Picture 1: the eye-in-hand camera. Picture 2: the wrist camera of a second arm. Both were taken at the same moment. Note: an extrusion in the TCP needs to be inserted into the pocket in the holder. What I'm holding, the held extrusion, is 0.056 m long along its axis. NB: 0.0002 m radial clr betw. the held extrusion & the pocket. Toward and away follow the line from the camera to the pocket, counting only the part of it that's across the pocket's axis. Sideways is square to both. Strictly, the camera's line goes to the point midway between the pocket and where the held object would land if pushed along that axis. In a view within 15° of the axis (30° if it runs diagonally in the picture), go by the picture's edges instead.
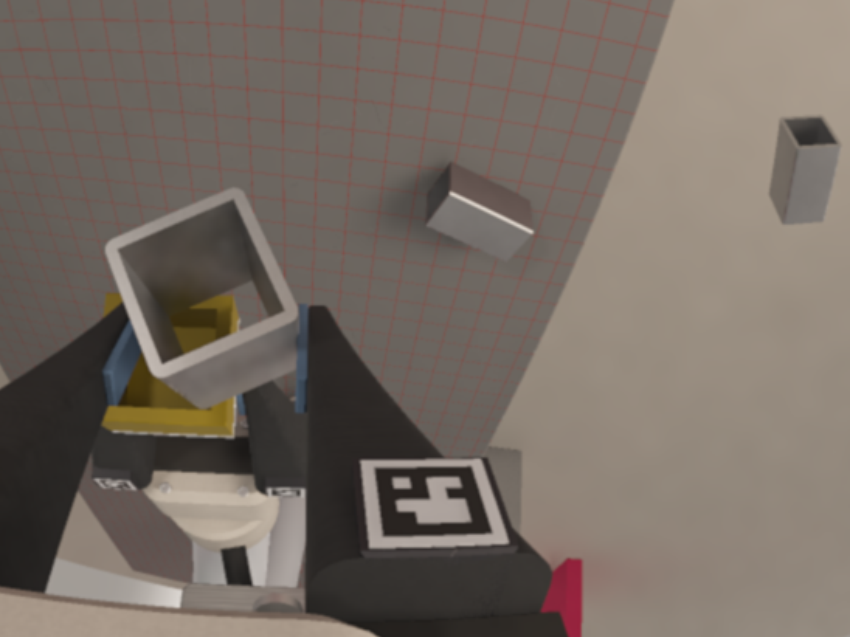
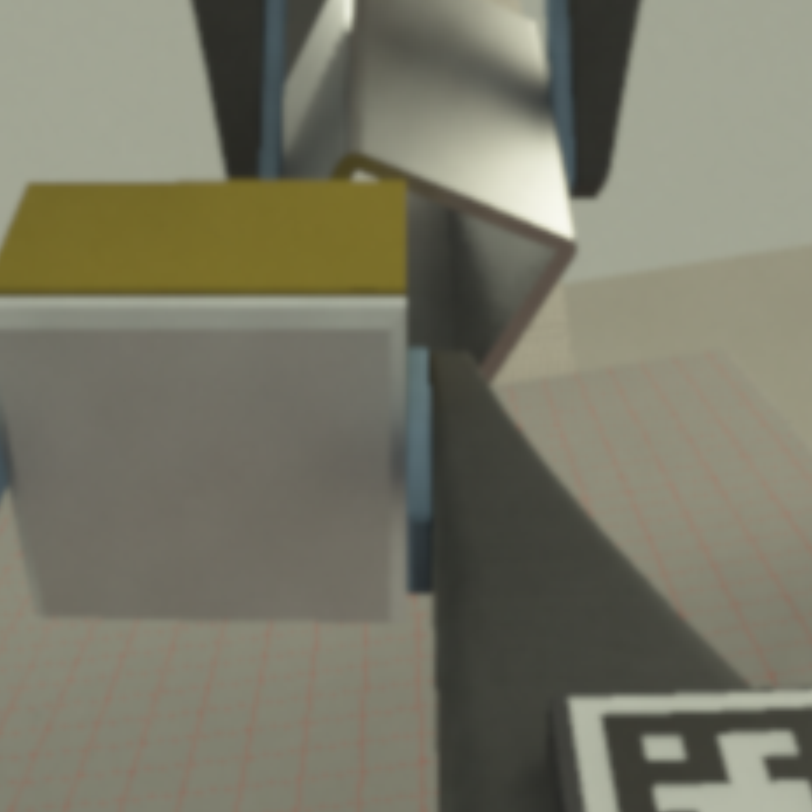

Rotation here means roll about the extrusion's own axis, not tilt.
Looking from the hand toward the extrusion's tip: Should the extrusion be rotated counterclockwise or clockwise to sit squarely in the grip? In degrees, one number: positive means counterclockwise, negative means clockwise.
-25

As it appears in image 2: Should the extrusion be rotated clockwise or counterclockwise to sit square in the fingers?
counterclockwise

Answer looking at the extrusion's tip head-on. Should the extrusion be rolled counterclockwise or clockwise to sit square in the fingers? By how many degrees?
counterclockwise, 25°
